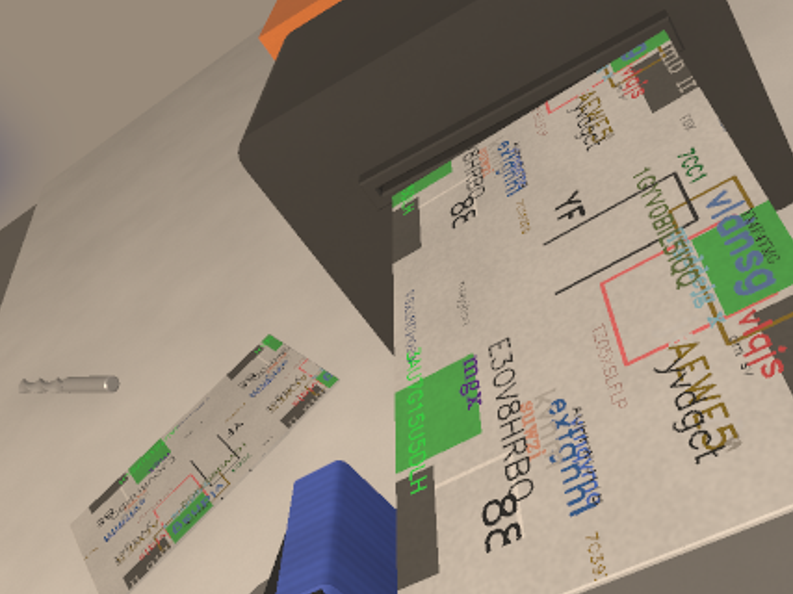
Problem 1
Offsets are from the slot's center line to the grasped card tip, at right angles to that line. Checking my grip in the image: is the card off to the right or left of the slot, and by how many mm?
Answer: Right, 1 mm
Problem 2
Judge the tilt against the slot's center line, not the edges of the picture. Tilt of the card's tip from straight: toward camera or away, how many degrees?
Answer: Toward, 5°
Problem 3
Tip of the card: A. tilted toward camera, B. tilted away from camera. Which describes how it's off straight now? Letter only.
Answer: A
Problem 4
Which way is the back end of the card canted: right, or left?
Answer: It's canted right.
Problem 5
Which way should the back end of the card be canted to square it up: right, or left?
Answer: It should be canted left.
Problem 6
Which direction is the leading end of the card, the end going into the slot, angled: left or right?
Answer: left
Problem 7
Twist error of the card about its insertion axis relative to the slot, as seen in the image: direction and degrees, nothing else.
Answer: counterclockwise 4°
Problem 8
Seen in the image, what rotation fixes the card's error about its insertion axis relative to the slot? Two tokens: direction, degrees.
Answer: clockwise 4
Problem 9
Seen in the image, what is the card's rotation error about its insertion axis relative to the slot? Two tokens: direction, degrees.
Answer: anticlockwise 4
